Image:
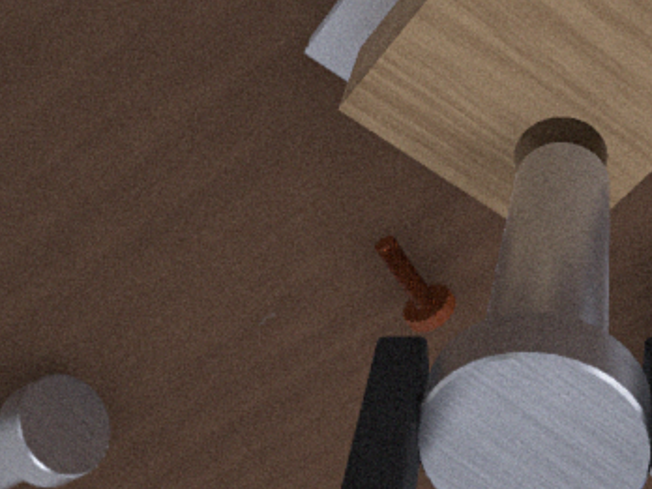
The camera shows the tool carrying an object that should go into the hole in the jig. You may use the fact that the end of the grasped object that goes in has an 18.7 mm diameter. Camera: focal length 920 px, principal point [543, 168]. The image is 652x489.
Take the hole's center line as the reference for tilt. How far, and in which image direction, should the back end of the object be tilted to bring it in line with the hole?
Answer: 4.0° to the right
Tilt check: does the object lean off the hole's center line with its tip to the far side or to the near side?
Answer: far side
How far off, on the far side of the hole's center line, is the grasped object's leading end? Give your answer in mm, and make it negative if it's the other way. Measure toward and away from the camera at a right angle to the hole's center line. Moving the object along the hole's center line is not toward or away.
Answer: 0.0
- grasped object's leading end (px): [562, 185]
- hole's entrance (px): [560, 157]
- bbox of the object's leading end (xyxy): [514, 142, 609, 226]
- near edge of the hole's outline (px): [559, 116]
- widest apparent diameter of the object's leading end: 95 px
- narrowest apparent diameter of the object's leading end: 83 px
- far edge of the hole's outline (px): [562, 195]
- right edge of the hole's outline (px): [607, 155]
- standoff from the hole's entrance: 10.2 mm
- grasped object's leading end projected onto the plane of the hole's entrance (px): [561, 157]
